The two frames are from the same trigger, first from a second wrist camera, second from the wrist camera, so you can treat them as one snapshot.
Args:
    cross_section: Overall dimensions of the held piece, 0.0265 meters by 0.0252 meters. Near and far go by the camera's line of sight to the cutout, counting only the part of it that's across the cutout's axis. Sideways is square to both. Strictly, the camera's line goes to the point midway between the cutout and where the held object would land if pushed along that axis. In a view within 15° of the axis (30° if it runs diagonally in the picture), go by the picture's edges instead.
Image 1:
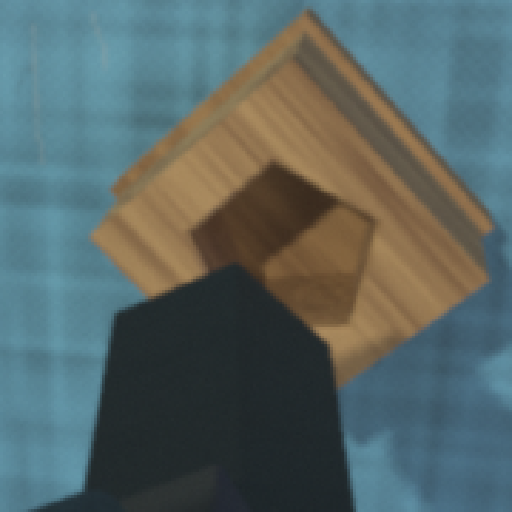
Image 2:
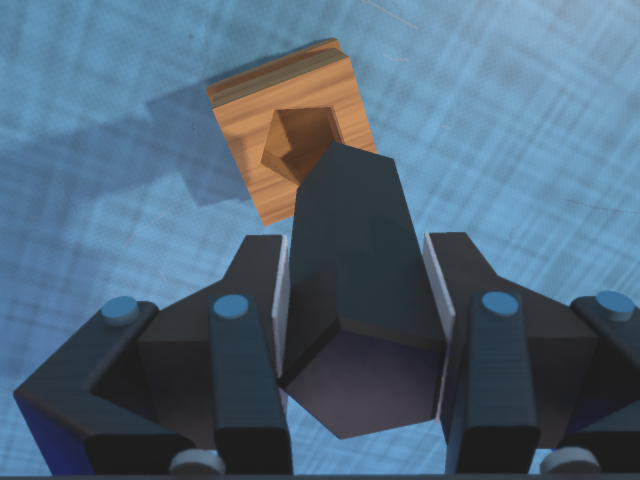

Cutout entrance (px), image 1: [284, 258]
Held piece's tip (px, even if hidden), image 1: [216, 352]
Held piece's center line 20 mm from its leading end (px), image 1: [215, 459]
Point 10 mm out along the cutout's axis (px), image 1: [278, 282]
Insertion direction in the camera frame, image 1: [0.17, -0.34, 0.92]
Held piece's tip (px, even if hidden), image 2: [349, 186]
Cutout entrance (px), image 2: [304, 147]
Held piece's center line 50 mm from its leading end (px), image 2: [359, 306]
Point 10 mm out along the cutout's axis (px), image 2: [308, 156]
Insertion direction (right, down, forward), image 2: [-0.17, -0.45, 0.88]
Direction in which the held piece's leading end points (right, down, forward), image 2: [0.01, -0.53, 0.85]
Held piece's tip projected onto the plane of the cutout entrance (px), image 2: [321, 140]
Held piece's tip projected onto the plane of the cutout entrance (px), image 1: [257, 230]

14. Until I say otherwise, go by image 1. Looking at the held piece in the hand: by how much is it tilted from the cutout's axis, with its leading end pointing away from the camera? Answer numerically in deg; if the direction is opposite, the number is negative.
-5.2

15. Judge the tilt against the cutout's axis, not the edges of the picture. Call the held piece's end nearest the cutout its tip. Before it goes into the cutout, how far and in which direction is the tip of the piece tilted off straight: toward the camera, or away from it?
5.2° toward the camera

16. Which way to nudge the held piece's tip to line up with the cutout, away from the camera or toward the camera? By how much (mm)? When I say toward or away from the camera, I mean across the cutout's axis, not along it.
Away, 3.4 mm

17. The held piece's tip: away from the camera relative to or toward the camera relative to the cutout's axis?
Toward

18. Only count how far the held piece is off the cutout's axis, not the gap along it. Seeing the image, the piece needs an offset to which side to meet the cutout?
The right

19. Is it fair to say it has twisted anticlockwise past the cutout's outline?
No

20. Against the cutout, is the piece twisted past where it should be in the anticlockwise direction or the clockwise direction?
clockwise
